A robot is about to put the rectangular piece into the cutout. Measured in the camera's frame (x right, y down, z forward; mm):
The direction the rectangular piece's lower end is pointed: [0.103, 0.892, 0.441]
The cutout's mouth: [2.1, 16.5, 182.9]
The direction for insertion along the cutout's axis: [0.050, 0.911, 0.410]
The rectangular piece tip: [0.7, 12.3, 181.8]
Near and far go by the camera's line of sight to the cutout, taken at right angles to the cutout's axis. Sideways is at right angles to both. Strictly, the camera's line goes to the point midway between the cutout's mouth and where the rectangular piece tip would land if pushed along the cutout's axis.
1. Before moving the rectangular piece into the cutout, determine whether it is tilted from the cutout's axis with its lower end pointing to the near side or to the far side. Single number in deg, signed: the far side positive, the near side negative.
+2
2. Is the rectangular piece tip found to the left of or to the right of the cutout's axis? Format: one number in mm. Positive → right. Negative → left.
-1.2
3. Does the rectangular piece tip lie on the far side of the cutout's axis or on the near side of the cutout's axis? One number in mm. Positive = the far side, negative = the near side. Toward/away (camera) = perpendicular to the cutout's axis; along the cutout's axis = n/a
+0.8
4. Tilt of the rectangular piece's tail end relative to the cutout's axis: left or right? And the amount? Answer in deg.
Left, 3 deg
